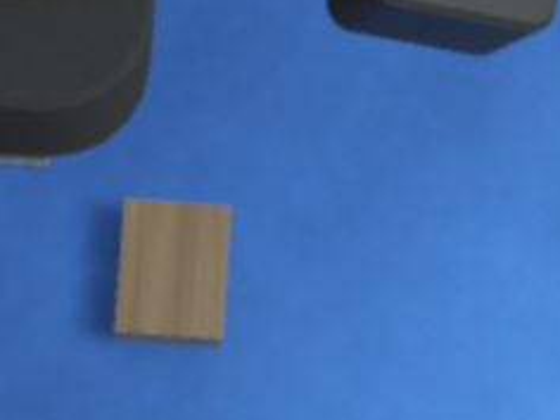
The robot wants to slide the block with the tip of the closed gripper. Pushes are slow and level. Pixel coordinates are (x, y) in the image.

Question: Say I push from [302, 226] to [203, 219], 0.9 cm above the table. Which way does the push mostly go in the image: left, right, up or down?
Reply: left

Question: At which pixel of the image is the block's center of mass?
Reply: [172, 273]

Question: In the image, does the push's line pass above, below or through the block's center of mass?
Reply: Above it

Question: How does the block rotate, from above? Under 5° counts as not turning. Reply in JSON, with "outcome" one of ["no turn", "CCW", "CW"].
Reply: {"outcome": "CCW"}
